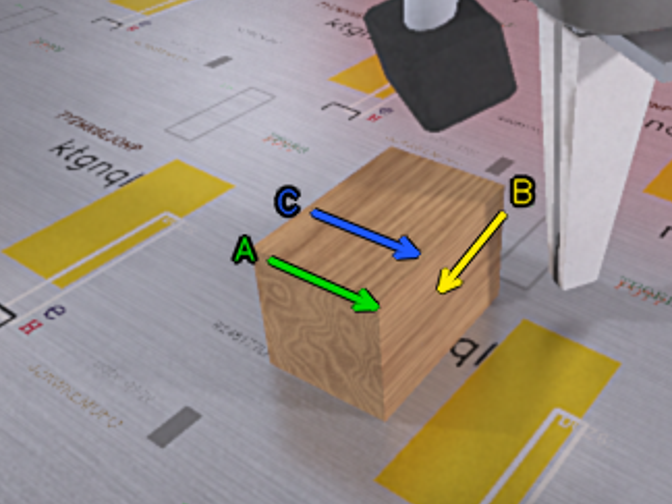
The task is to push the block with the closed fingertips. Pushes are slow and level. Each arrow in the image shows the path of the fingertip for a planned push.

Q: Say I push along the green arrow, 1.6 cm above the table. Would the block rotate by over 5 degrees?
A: Yes.
